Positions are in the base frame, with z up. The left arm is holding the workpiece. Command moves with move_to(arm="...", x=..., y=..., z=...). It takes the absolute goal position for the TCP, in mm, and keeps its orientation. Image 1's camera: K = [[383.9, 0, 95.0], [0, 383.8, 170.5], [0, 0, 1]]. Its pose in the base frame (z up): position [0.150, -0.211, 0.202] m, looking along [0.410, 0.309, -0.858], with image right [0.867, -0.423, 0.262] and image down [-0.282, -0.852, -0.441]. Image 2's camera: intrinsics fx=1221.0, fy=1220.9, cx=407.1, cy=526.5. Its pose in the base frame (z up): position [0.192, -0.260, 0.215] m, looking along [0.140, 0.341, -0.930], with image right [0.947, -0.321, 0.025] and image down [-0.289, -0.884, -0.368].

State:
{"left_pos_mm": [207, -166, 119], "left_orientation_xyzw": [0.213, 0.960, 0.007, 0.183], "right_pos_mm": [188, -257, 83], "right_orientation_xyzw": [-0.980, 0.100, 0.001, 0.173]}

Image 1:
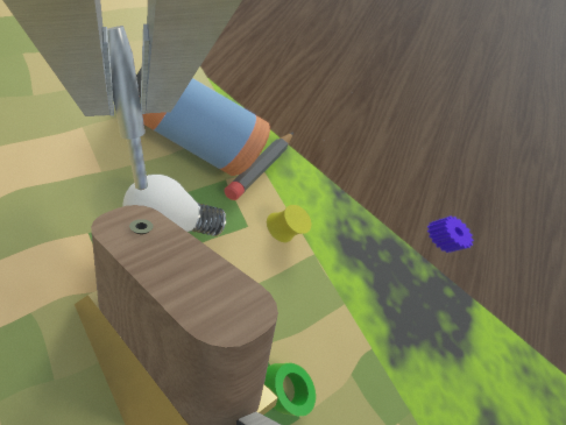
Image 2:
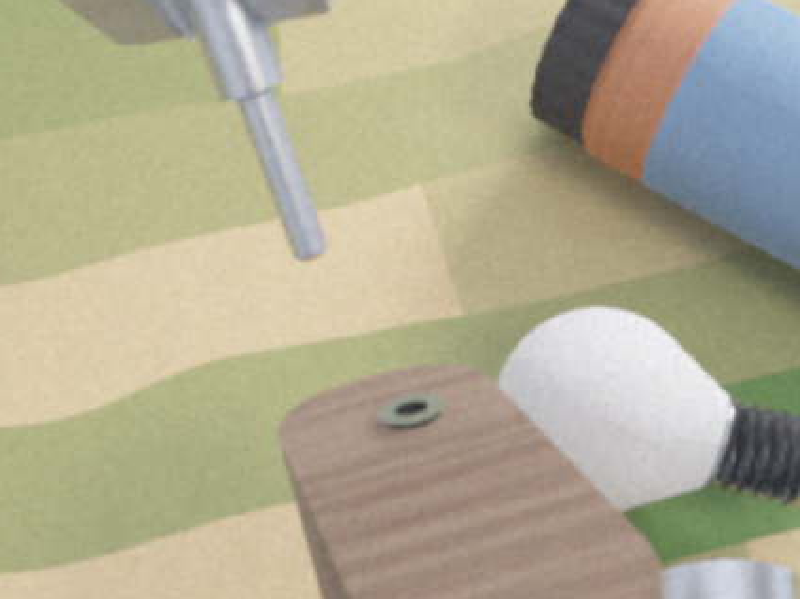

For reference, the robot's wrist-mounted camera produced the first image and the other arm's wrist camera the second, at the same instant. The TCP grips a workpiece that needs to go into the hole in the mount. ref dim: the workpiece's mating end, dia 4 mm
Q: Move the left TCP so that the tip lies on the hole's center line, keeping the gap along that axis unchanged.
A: move_to(arm="left", x=217, y=-154, z=109)

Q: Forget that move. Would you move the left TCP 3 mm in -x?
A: move_to(arm="left", x=204, y=-166, z=119)

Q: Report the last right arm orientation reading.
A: [-0.980, 0.100, 0.001, 0.173]
